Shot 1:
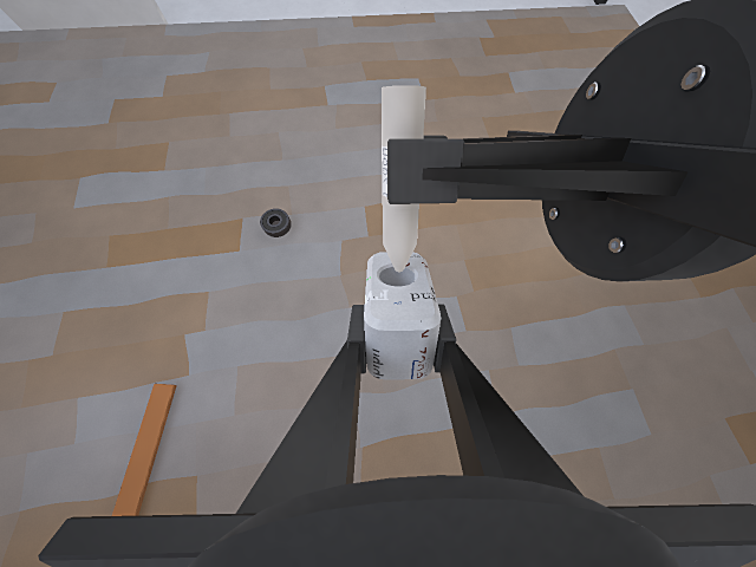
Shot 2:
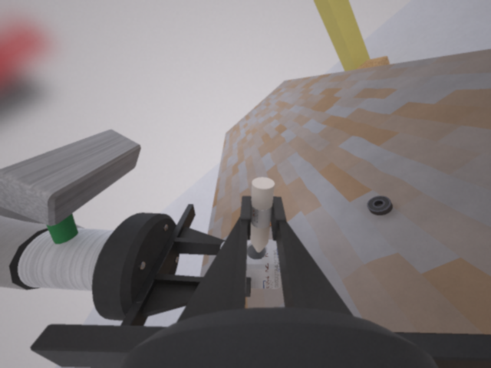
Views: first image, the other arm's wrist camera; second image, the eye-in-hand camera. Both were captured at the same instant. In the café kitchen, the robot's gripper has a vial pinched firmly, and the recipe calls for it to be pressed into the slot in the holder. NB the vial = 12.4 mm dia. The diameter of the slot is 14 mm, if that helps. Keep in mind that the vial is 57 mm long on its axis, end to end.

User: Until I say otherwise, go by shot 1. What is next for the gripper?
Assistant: Swing the vial's rear end 5° nearer to the camera, pivoting on its tip. Shift the vial 1 mm to the left and 2 mm nearer to the camera. Then push it straight in.

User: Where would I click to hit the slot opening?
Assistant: [397, 274]

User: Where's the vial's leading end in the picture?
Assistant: [399, 270]

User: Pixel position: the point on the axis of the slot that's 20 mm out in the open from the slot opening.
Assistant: [399, 224]

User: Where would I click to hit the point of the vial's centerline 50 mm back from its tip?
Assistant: [402, 118]

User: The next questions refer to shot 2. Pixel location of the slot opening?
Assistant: [256, 250]

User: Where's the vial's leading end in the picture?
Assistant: [258, 250]

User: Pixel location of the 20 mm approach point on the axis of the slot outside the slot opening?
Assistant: [255, 230]

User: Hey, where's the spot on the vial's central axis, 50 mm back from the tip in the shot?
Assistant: [262, 193]

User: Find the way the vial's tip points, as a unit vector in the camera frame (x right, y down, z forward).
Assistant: [-0.02, 0.84, 0.53]

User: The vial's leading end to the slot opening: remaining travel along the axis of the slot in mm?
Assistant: 1 mm

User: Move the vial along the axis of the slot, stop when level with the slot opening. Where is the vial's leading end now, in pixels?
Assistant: [258, 251]

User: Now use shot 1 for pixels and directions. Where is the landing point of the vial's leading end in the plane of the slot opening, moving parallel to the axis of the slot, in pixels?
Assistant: [399, 271]
